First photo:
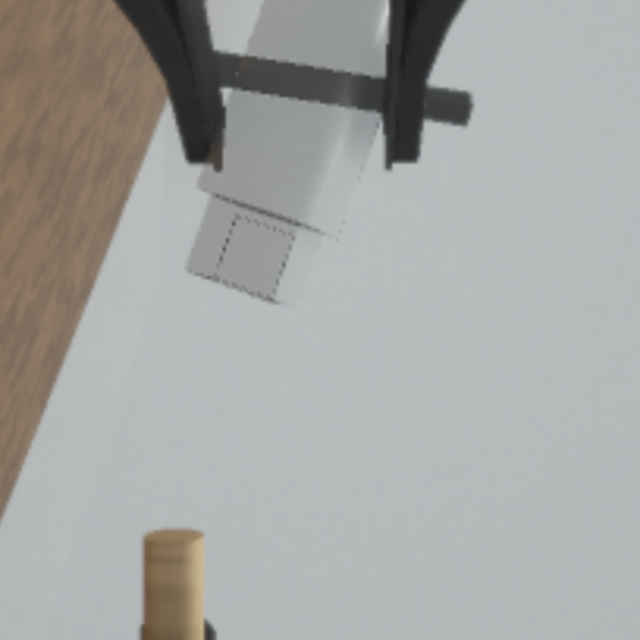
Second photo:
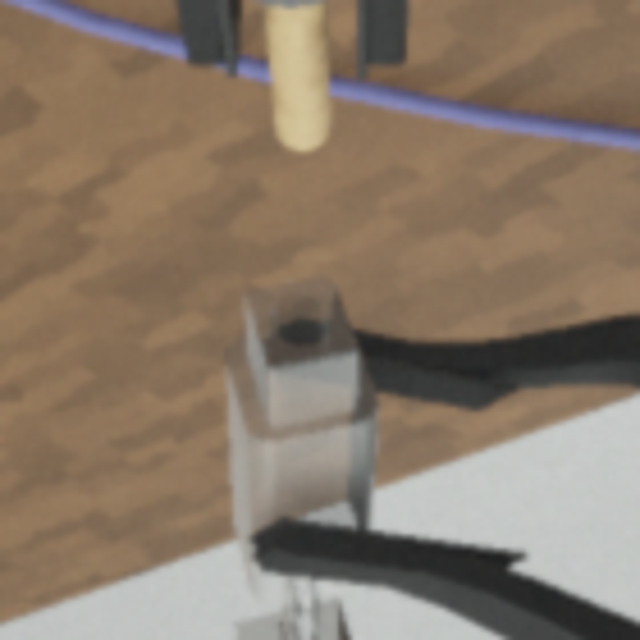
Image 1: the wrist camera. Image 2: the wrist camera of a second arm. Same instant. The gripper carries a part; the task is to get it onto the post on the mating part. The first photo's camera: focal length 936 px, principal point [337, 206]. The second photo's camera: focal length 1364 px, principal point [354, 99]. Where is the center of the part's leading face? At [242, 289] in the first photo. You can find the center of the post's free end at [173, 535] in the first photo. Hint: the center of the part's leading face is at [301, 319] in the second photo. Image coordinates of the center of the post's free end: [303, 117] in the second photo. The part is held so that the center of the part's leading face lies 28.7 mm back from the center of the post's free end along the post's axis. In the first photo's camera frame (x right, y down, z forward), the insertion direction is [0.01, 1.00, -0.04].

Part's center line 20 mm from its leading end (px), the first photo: [298, 133]
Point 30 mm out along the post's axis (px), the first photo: [173, 279]
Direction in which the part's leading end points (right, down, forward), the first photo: [-0.33, 0.94, -0.07]
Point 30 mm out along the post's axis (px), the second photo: [312, 257]
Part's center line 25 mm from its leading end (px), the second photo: [300, 463]
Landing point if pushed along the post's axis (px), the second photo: [290, 193]
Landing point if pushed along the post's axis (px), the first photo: [242, 532]
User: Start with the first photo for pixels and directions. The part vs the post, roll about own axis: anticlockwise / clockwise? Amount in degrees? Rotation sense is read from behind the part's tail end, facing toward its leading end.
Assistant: 16° clockwise
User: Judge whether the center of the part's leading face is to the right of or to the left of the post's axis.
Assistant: Right
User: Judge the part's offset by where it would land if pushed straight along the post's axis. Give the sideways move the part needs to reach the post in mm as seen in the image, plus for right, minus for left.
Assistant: -8.1 mm
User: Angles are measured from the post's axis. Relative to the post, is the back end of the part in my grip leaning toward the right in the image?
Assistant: Yes
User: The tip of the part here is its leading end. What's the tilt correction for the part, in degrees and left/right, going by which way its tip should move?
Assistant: 20° right
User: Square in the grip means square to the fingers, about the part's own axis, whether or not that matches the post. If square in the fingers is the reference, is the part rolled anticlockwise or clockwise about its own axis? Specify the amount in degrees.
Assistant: 16° clockwise
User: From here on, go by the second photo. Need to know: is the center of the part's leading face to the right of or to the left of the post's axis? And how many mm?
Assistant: 1.7 mm left
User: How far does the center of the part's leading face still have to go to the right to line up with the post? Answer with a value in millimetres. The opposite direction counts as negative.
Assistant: 1.7
